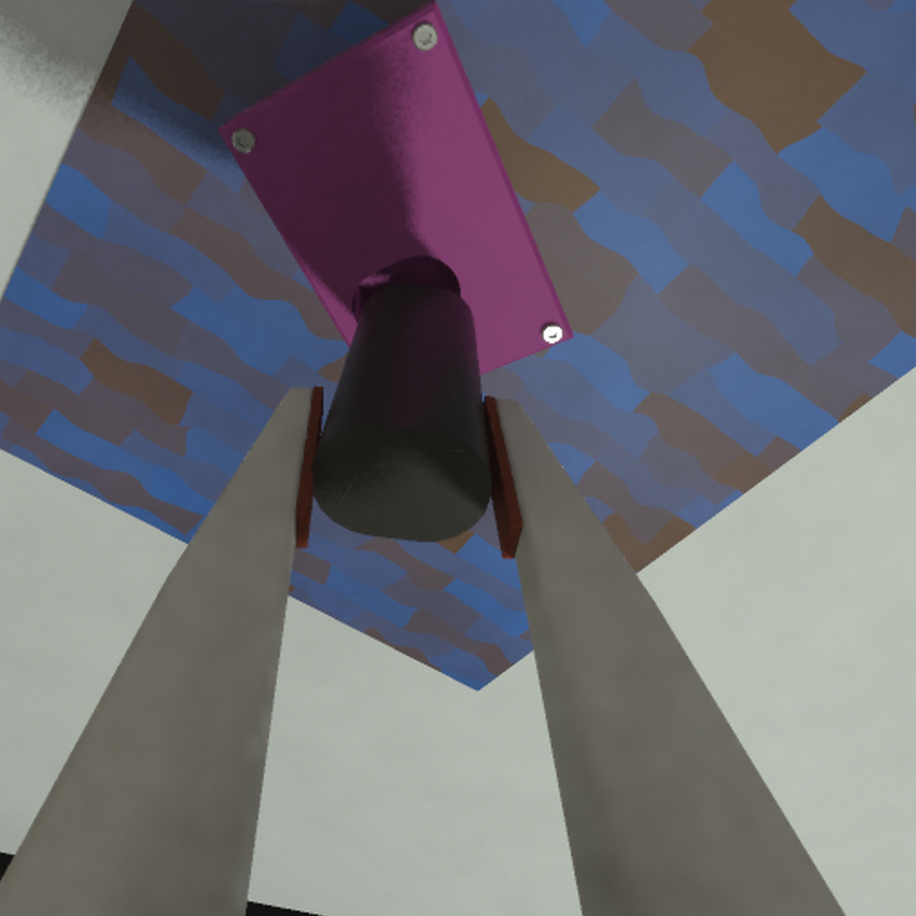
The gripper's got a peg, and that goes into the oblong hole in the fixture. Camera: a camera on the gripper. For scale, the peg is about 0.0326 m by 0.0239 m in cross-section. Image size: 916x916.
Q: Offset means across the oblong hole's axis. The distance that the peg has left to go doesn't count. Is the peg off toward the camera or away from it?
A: away

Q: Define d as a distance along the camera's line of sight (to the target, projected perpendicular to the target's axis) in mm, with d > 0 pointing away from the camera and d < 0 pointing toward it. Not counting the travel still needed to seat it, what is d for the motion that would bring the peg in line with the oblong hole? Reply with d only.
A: -3.5
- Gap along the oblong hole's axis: 9.1 mm

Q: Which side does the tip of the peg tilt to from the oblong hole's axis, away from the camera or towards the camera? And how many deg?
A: Away, 5.2°

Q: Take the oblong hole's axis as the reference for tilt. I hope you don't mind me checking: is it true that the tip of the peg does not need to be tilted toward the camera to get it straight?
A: No
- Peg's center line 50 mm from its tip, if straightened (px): (417, 425)
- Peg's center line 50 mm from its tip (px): (408, 407)
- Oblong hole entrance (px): (406, 301)

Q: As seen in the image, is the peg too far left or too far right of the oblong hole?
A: Too far right
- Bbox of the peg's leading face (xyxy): [360, 284, 474, 365]
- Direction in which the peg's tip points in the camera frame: [0.10, -0.44, 0.89]

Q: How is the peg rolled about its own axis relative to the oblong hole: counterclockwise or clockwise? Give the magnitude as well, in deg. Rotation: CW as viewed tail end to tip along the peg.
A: Clockwise, 31.1°

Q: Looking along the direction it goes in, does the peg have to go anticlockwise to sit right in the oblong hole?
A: Yes
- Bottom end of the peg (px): (416, 325)
